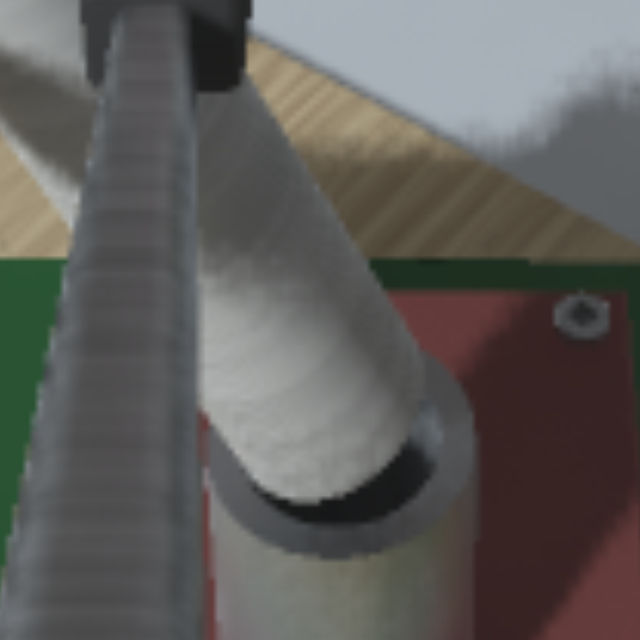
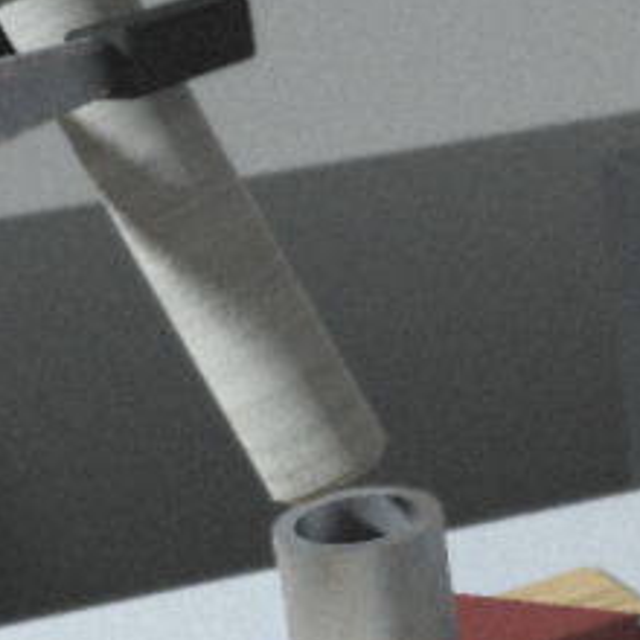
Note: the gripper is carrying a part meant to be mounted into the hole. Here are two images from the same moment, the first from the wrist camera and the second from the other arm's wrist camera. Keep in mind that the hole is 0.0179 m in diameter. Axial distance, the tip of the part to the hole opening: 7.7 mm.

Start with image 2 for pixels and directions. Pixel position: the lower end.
x=335, y=477

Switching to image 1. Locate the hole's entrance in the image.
x=340, y=437

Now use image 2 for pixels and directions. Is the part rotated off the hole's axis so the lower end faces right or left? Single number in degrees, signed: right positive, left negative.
21

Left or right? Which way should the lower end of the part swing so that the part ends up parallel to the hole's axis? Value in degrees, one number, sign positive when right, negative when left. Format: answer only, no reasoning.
-21

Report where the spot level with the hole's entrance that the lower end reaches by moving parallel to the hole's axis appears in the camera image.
x=343, y=529

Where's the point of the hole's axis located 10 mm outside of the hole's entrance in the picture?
x=347, y=452

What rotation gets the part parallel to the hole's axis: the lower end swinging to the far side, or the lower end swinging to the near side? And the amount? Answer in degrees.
far side, 6°

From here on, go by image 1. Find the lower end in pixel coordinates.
x=338, y=413

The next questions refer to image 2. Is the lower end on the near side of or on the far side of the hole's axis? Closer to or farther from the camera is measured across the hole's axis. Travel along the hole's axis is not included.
near side

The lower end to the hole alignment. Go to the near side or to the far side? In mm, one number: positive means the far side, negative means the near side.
3

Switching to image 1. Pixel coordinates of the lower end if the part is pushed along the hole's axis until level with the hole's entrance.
x=340, y=476

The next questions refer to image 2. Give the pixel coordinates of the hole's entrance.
x=357, y=518

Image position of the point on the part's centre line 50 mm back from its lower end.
x=154, y=158

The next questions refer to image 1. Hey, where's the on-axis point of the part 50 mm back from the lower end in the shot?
x=85, y=38

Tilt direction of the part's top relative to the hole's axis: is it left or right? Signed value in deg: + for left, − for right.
21

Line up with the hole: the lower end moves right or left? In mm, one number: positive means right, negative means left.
0
